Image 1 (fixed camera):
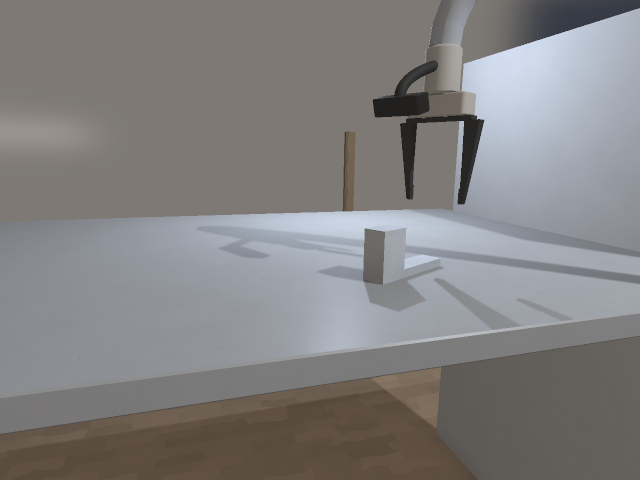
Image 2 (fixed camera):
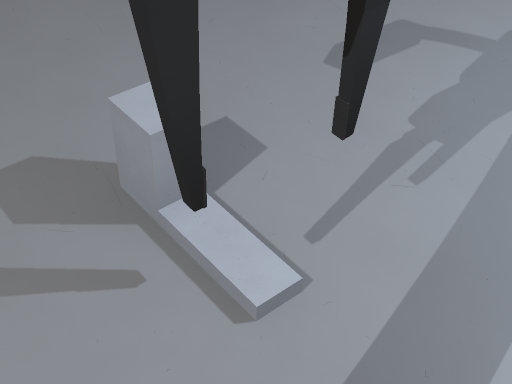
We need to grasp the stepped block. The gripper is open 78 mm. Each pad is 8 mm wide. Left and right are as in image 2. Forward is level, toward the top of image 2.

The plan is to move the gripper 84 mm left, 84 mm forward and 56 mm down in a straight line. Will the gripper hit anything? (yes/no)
no
